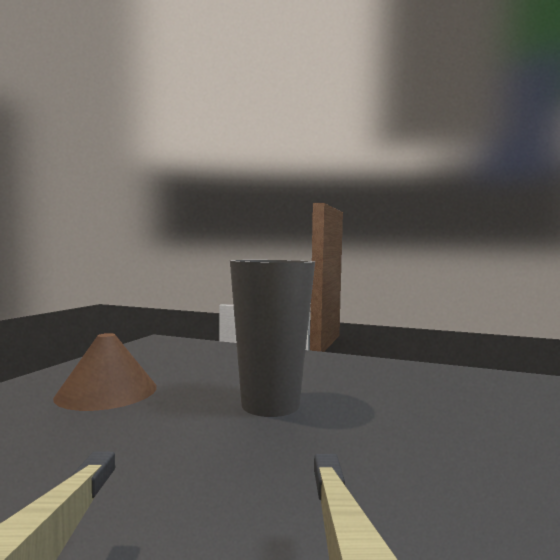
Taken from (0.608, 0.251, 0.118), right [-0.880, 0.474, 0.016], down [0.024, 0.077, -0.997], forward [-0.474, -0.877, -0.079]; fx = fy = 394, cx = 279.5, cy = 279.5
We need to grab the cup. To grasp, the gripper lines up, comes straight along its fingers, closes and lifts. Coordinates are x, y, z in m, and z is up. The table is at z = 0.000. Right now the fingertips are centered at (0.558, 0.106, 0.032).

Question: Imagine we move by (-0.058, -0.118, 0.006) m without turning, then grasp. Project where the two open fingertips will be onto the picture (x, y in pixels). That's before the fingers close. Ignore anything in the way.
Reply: (183, 356) and (291, 358)

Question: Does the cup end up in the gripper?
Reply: No.

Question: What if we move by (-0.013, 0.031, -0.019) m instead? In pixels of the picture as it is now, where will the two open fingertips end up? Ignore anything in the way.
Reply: (165, 547) and (392, 549)

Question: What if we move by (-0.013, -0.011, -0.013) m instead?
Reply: (145, 470) and (325, 472)

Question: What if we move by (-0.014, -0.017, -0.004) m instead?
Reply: (144, 445) and (318, 446)
